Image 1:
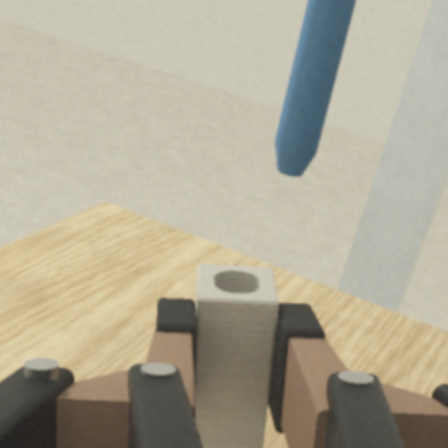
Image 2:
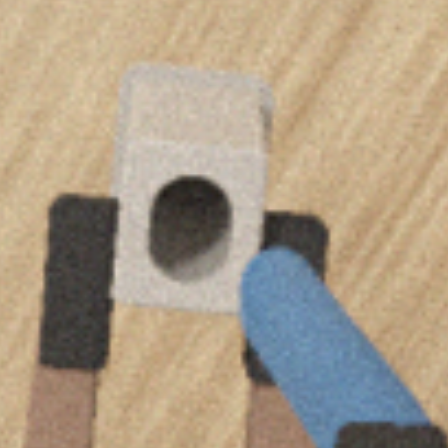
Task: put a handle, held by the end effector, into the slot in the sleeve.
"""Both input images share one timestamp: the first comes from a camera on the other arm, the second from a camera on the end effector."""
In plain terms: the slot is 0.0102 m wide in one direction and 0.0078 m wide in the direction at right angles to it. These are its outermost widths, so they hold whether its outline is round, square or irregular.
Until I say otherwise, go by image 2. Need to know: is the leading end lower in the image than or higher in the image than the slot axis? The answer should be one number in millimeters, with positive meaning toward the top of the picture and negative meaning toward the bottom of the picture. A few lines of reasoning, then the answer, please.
Leading end at (268, 288), slot at (190, 229)
Gap along the axis ≈ 19.4 mm
Pushed straight in, it lands at (263, 241)
Its miss has a component of 12.1 px toward the bottom of the picture
Scale that way ≈ 10.58 px/mm
Offset = 12.1 / 10.58 = 1.1 mm
Answer: -1.1
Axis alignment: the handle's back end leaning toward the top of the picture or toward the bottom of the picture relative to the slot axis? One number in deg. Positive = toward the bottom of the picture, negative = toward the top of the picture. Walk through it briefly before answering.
Leading end at (268, 288)
30 mm back along its center line: (333, 379)
If it were straight, that would be at (278, 377)
The difference has a component of 2.9 px toward the bottom of the picture
At about 12.81 px/mm, that's 2.9 / 12.81 = 0.2 mm
Its back end leans asin(0.2 / 30) = 0° that way
Answer: 0
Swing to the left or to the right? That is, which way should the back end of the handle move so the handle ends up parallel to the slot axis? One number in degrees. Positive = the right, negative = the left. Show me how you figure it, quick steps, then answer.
Leading end at (268, 288)
30 mm back along its center line: (333, 379)
If it were straight, that would be at (278, 377)
The difference has a component of 55.1 px to the right
At about 13.22 px/mm, that's 55.1 / 13.22 = 4.2 mm
Its back end leans asin(4.2 / 30) = 8° that way, so its leading end points to the left
Answer: -8
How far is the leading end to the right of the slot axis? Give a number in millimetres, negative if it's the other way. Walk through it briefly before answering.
Leading end at (268, 288), slot at (190, 229)
Gap along the axis ≈ 19.4 mm
Pushed straight in, it lands at (263, 241)
Its miss has a component of 73.0 px to the right
Scale that way ≈ 10.73 px/mm
Offset = 73.0 / 10.73 = 6.8 mm
Answer: 6.8
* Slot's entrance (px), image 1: (236, 281)
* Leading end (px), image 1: (289, 172)
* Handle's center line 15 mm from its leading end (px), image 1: (312, 76)
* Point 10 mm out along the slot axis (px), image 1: (241, 225)
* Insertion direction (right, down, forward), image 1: [-0.03, 0.88, 0.47]
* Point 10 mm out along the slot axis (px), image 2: (189, 252)
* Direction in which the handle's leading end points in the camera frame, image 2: [-0.16, -0.32, 0.93]
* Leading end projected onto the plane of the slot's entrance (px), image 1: (277, 284)
